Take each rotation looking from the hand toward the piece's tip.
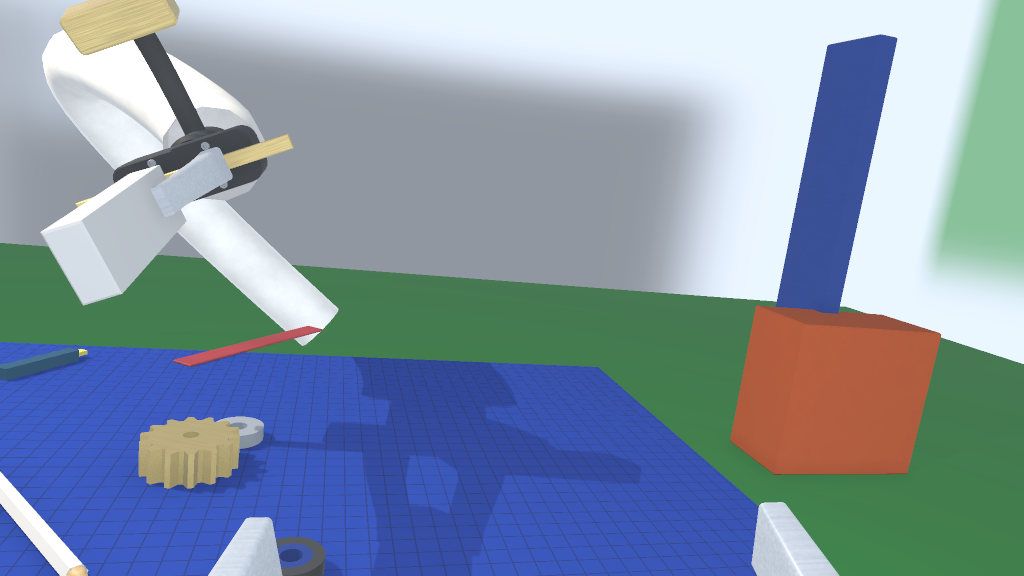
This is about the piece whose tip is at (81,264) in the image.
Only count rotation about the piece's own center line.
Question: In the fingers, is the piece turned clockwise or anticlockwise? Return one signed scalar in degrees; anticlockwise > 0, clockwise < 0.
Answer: +2
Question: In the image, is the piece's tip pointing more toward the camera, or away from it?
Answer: Toward
